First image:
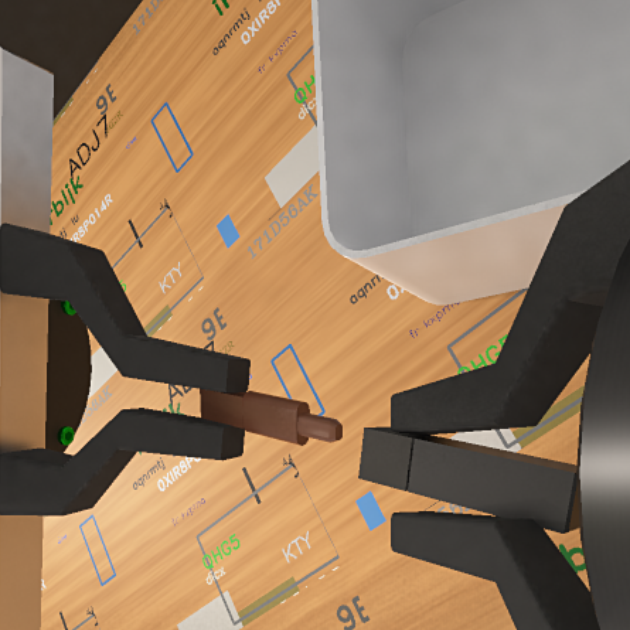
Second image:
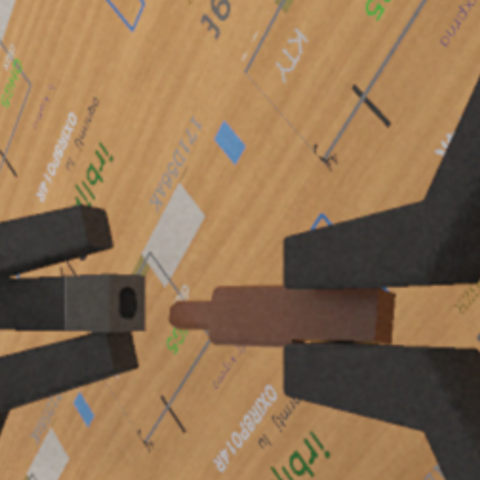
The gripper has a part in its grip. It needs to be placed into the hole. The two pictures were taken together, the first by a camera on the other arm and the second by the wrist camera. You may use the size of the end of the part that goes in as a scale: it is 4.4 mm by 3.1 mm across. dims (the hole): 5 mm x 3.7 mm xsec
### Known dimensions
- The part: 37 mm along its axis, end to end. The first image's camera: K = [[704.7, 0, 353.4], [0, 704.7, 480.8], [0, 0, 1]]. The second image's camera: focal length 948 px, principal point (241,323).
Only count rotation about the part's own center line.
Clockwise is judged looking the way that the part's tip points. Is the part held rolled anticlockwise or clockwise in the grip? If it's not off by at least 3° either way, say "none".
clockwise
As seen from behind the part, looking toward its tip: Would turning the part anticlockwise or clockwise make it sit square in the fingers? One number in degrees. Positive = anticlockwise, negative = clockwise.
8
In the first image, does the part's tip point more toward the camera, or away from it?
toward
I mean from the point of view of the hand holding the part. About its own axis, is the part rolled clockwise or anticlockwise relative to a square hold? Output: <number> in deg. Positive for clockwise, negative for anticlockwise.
8
